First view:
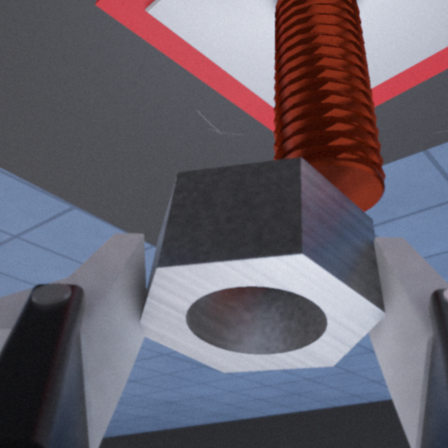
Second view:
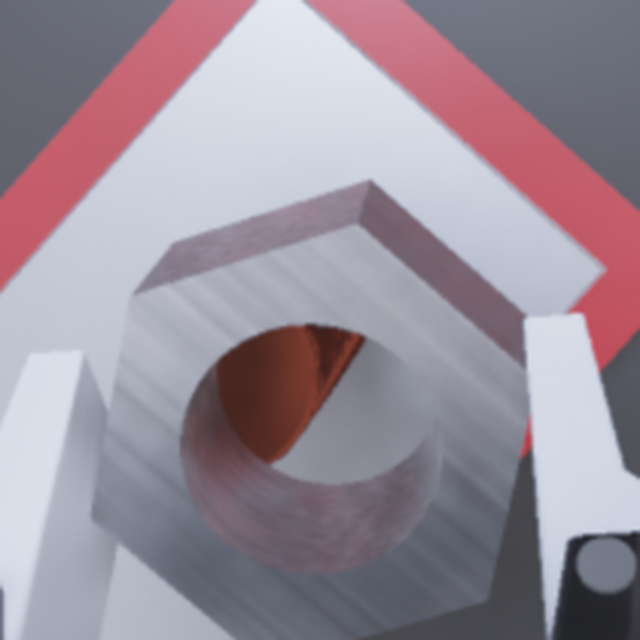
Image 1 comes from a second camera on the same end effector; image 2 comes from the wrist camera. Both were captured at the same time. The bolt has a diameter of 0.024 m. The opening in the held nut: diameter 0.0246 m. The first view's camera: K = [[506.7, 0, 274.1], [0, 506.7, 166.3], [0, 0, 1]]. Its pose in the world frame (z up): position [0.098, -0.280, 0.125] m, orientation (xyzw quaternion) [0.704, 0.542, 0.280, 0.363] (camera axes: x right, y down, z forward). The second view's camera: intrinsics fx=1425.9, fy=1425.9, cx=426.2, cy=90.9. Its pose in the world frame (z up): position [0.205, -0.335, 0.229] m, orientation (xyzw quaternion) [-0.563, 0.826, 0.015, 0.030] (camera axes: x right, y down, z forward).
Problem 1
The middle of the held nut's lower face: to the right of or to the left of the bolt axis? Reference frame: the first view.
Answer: left

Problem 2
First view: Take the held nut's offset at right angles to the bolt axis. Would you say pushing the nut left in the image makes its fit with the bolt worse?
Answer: Yes

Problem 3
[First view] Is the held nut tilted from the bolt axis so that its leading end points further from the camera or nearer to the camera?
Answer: further

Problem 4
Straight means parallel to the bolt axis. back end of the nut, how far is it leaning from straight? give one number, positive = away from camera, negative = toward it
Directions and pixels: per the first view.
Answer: -9°

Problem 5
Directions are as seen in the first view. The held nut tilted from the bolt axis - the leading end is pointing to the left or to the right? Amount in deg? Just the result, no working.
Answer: 1° right
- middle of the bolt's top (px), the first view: (329, 195)
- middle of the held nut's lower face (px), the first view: (261, 229)
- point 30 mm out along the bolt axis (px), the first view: (340, 339)
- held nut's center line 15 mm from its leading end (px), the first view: (258, 296)
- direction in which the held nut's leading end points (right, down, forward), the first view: [0.02, -0.71, 0.70]
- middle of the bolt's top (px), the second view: (216, 378)
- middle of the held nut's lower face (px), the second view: (330, 375)
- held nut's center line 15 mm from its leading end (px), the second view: (316, 428)
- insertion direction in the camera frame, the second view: [0.07, 0.01, 1.00]
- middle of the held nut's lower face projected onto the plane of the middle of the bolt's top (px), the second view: (339, 362)
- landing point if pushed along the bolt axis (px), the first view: (262, 196)
